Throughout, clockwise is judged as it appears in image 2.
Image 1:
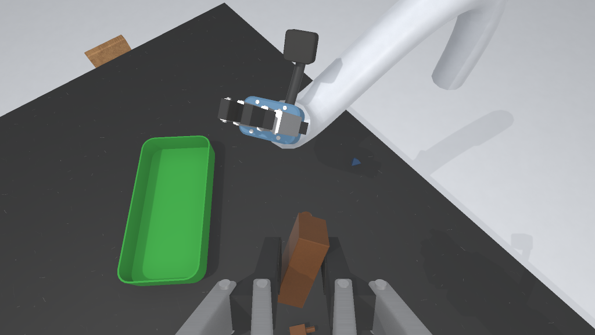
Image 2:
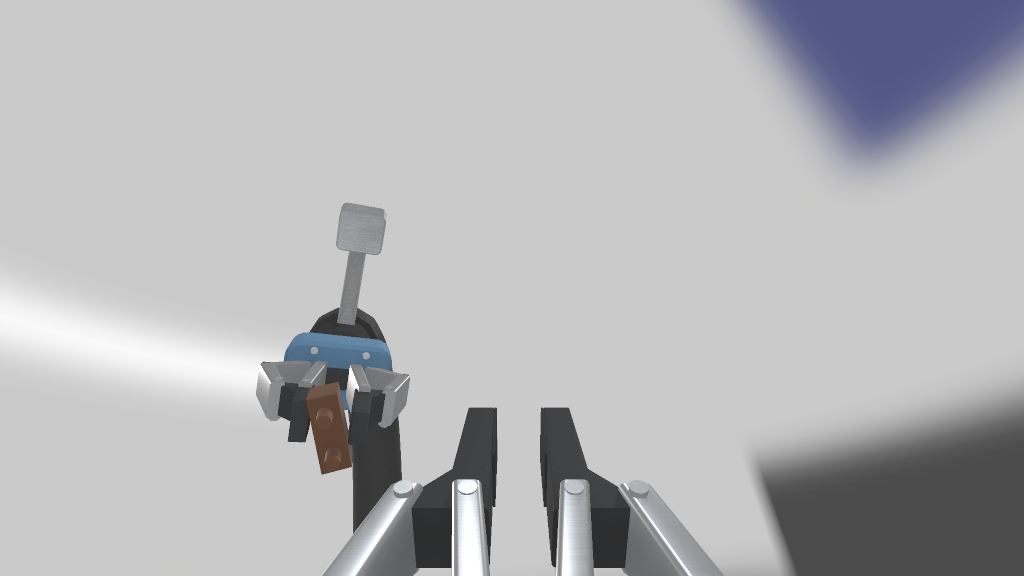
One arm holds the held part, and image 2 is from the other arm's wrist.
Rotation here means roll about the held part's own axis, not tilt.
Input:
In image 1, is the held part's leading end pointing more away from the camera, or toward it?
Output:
away
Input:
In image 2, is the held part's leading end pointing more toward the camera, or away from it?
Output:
toward
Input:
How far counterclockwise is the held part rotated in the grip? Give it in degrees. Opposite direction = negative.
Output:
18
